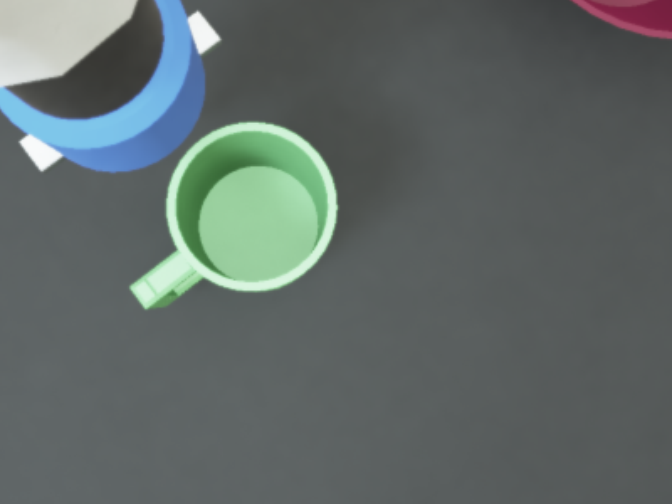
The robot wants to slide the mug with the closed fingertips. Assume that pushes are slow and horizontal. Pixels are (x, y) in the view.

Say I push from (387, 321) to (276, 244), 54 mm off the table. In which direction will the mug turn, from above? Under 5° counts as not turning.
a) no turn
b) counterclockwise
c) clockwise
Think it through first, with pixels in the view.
In the view, it goes mostly left.
The center of mass is at (246, 225). Projected to the push's height, it's at (244, 221).
The push's line passes through the center of mass.
Pushing left, through the center of mass, slides it with almost no turn.
Answer: a
